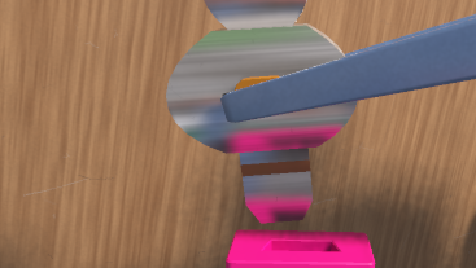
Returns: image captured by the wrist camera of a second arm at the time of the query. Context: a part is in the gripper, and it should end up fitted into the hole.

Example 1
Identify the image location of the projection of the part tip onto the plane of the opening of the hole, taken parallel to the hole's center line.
[282, 232]
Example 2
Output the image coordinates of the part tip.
[282, 219]
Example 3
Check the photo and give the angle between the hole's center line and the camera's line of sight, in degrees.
70°
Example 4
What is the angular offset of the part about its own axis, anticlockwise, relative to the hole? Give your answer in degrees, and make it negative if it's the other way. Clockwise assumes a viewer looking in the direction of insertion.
-1
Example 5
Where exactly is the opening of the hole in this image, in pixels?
[301, 245]
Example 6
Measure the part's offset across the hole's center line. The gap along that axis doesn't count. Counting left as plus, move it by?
-4.1 mm
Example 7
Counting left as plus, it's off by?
4.1 mm
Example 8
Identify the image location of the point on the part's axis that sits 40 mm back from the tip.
[261, 22]
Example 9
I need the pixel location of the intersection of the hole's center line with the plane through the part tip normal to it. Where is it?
[302, 231]
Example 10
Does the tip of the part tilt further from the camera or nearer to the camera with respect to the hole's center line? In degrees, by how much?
Further, 1°
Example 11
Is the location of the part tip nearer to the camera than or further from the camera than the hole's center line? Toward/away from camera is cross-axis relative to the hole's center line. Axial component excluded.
Further
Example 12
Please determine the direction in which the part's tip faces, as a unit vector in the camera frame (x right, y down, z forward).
[0.06, 0.94, 0.33]
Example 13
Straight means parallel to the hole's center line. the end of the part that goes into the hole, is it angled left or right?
right
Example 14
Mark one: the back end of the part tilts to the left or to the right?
left
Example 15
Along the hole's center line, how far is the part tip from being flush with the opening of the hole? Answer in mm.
3.0 mm
